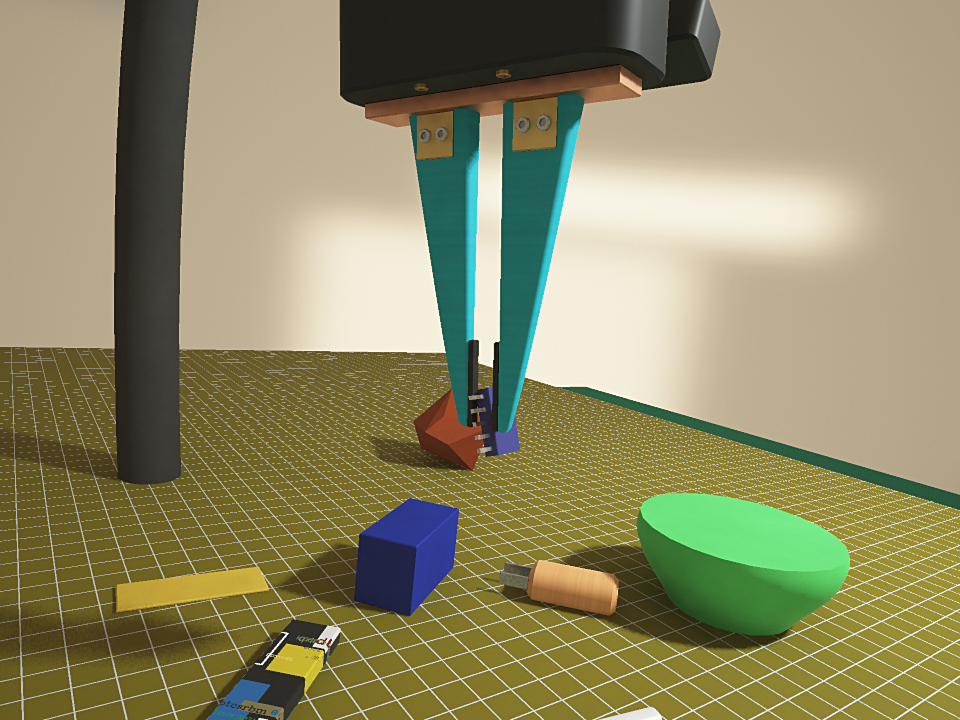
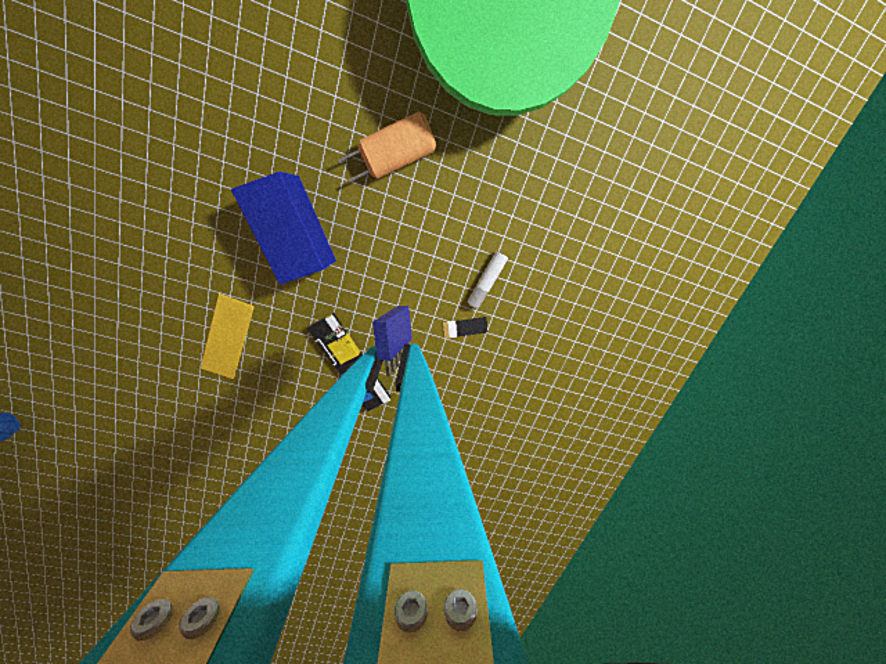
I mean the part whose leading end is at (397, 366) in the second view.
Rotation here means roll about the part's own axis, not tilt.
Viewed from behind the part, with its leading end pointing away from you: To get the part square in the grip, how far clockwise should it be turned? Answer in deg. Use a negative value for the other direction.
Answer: -16

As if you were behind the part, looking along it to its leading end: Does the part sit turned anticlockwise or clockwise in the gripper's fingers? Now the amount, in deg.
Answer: clockwise, 16°

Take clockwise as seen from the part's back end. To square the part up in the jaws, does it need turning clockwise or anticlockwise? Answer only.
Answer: anticlockwise
